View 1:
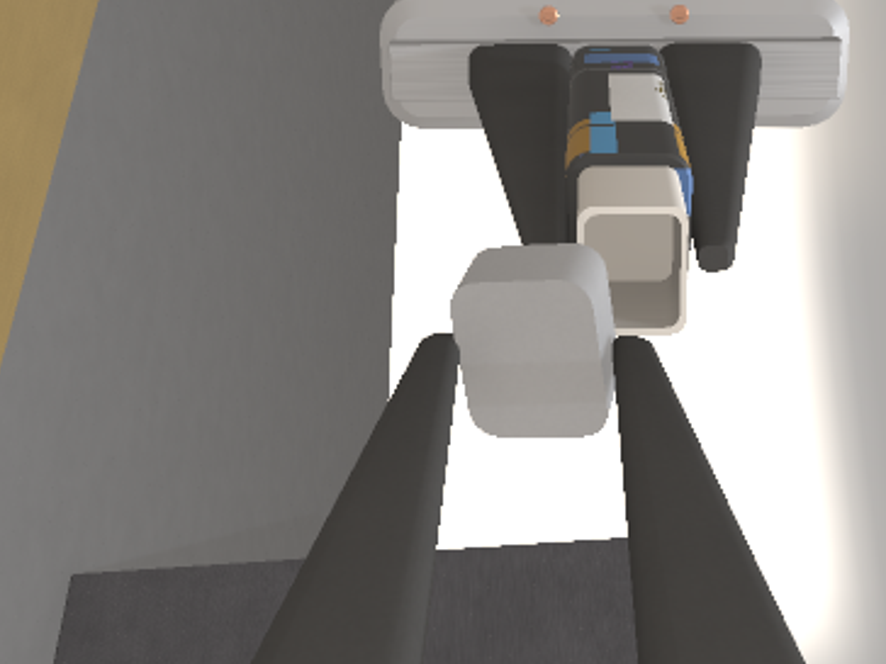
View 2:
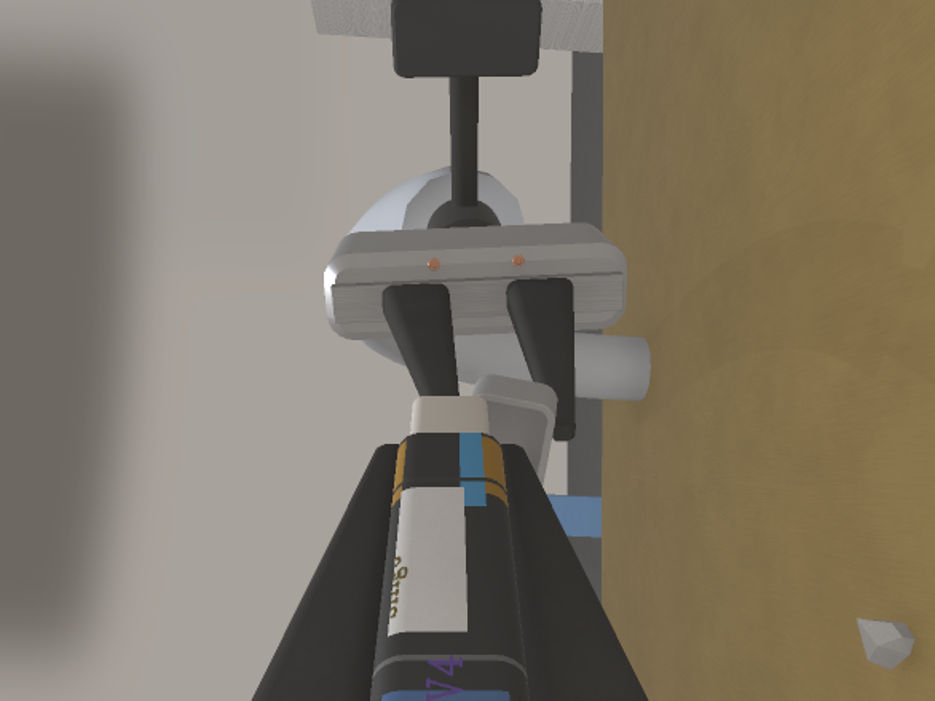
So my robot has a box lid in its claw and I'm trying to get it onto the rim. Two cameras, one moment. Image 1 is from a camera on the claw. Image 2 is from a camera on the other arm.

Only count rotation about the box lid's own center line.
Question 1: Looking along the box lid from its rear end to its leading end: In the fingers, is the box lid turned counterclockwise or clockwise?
counterclockwise
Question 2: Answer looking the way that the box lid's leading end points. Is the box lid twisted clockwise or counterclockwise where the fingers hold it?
counterclockwise
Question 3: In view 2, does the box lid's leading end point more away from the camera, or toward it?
toward
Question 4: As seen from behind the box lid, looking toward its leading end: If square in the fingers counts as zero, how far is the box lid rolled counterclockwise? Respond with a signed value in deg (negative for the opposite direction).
+9
